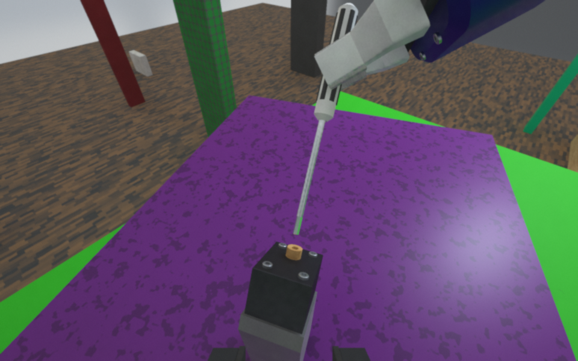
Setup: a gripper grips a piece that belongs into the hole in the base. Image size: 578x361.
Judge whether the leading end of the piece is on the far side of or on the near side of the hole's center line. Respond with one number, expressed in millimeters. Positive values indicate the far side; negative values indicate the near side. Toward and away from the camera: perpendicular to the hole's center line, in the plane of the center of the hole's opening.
1.7
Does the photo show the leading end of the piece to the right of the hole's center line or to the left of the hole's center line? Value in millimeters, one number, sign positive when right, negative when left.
-1.2
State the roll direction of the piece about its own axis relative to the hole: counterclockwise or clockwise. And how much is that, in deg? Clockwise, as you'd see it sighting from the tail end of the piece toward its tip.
Unclear from this view: somewhere between 42° clockwise and 32° counterclockwise. I'd look again from closer, or from another side.
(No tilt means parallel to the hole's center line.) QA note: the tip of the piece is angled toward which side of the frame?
Left
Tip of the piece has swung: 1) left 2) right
1
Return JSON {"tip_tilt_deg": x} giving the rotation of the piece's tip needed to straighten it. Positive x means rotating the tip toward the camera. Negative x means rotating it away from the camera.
{"tip_tilt_deg": -8}
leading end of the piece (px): (295, 234)
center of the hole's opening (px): (295, 247)
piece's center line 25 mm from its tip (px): (305, 189)
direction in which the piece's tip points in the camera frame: [-0.23, 0.97, 0.01]
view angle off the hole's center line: 67°
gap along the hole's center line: 7.1 mm
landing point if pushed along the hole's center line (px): (293, 246)
